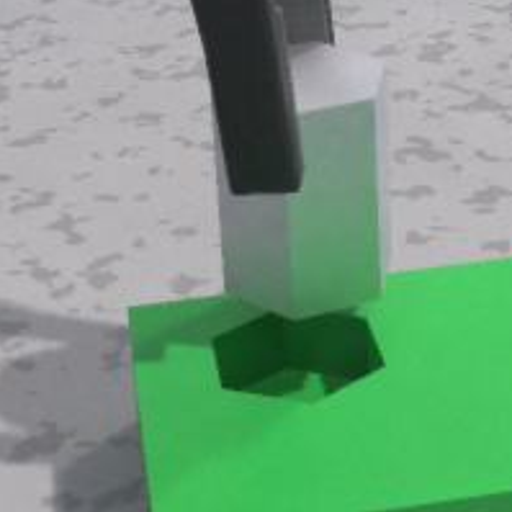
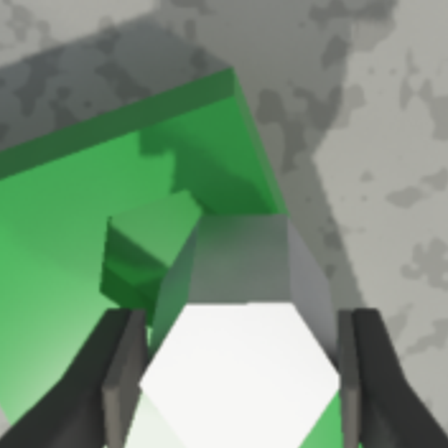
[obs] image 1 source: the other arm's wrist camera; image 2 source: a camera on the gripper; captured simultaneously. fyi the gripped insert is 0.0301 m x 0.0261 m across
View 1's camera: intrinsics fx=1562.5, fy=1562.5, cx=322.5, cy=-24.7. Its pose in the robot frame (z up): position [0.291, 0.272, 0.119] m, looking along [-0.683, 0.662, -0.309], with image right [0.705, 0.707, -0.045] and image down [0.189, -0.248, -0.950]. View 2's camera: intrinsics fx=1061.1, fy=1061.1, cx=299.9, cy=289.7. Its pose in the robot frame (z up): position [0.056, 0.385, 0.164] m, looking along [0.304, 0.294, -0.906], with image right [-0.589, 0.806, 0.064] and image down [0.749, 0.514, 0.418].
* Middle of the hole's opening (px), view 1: (296, 352)
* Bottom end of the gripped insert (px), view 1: (309, 271)
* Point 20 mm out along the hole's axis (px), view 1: (290, 241)
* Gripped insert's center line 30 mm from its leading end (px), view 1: (301, 109)
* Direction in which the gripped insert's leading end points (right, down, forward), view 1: [0.04, 0.94, 0.34]
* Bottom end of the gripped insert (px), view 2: (245, 282)
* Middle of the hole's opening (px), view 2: (174, 265)
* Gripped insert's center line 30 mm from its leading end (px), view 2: (241, 364)
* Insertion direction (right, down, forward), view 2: [-0.06, -0.42, 0.91]
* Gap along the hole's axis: 7.6 mm
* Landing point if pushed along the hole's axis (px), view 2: (244, 265)
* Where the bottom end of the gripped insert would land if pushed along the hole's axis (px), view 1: (311, 311)

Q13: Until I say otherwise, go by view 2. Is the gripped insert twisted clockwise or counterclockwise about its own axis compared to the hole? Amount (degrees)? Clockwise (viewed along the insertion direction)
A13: Clockwise, 19.3 degrees

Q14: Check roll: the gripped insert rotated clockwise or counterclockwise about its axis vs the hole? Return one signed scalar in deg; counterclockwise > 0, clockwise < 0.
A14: -19.3

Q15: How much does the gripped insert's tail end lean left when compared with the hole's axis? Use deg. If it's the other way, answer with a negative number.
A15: 1.9

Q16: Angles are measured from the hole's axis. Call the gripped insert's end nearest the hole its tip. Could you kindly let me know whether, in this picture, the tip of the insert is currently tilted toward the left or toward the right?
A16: The tip is tilted toward the right.

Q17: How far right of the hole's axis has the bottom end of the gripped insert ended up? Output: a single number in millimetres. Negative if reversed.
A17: 12.9

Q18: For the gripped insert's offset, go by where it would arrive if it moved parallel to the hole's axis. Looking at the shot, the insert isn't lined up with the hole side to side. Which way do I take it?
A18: Left

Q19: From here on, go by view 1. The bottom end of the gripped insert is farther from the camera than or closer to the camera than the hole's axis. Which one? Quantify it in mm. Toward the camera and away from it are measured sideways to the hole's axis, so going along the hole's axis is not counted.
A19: Farther, 12.6 mm

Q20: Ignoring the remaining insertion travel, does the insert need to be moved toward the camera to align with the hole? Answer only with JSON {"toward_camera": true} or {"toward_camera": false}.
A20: {"toward_camera": true}
